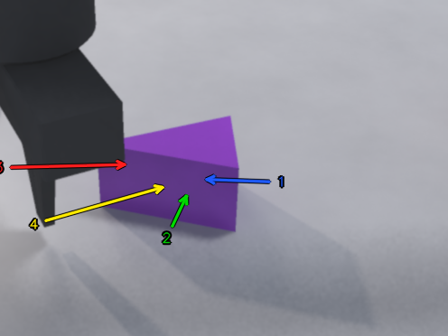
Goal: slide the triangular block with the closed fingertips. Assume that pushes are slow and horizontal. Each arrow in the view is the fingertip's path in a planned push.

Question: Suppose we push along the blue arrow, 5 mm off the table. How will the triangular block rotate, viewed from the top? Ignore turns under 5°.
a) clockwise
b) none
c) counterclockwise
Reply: c

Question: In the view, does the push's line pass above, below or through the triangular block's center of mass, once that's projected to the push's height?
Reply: Above it

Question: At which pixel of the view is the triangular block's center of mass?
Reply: (188, 173)

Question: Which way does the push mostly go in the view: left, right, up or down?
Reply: left

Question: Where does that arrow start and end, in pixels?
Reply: From (269, 181) to (206, 179)
